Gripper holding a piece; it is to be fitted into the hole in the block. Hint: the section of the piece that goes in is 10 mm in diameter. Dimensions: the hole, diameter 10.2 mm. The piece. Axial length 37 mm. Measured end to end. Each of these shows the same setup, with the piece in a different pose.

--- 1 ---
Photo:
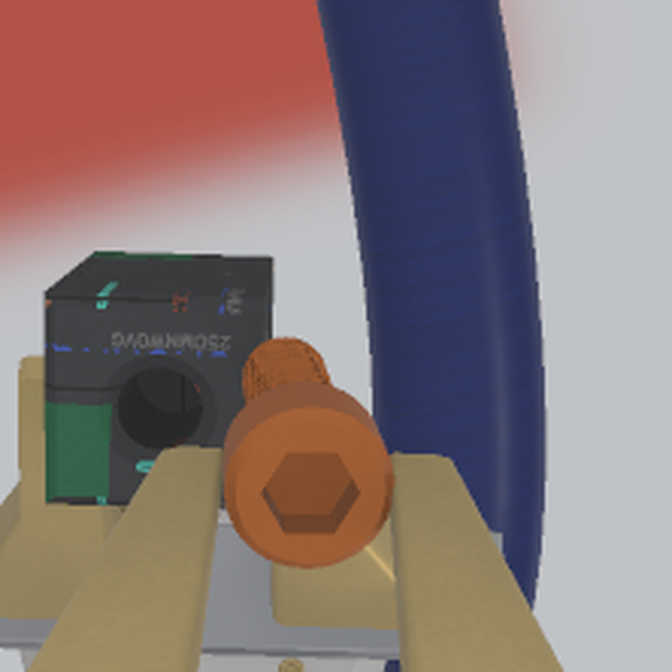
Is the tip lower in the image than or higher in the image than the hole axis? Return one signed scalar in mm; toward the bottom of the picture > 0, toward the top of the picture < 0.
-5.0

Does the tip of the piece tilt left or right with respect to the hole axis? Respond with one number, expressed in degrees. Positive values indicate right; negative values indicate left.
-5
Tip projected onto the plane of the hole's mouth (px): [284, 371]
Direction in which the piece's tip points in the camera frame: [-0.09, -0.24, 0.97]
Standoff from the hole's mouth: 2.1 mm

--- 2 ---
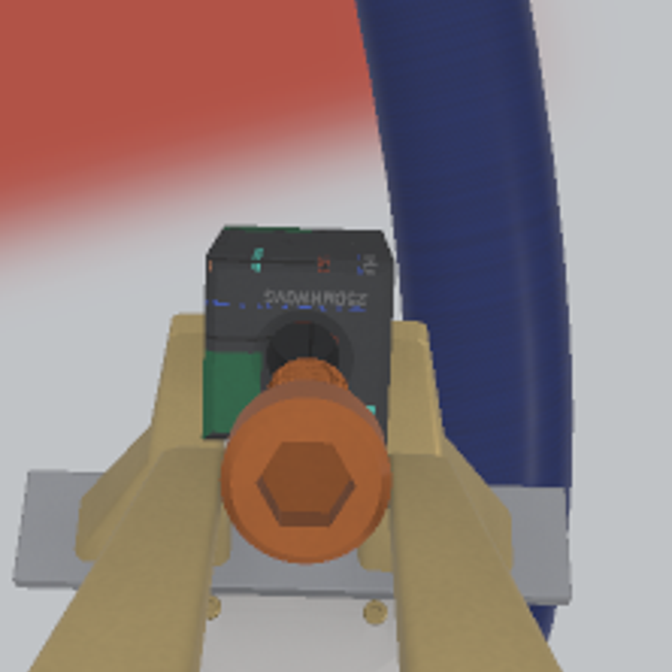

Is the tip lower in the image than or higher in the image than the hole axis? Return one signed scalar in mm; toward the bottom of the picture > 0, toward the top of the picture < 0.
-1.4

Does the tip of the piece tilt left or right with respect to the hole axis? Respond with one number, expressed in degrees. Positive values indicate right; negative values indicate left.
0
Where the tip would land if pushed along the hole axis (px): [309, 349]
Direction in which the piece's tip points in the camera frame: [-0.01, -0.14, 0.99]

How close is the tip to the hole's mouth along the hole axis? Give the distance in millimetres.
Unclear when looking along the axis: about 22 to 41 mm. A side view would settle it.
